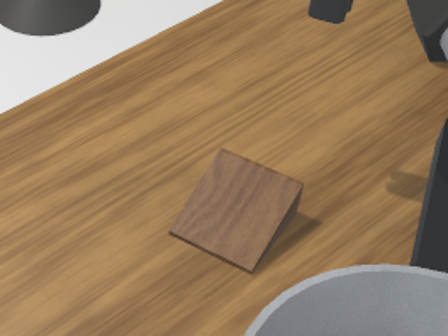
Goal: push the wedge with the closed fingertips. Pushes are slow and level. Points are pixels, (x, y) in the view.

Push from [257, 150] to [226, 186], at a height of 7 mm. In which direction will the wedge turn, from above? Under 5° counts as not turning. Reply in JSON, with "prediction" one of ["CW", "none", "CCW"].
{"prediction": "CCW"}
